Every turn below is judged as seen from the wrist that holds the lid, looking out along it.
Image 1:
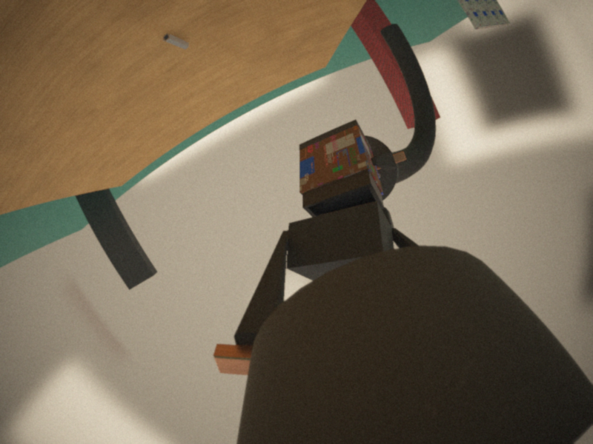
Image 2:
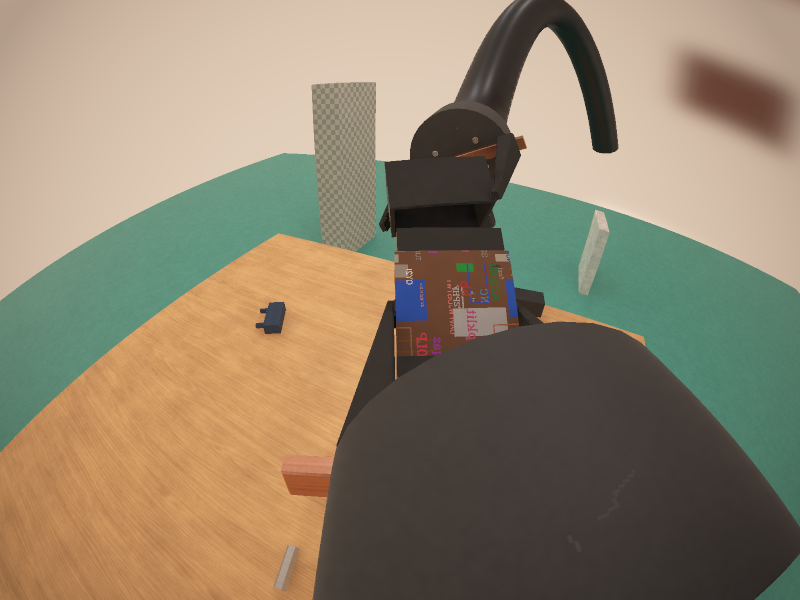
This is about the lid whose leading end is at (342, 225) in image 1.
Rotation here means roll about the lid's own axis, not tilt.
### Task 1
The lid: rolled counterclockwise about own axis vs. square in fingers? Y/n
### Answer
yes
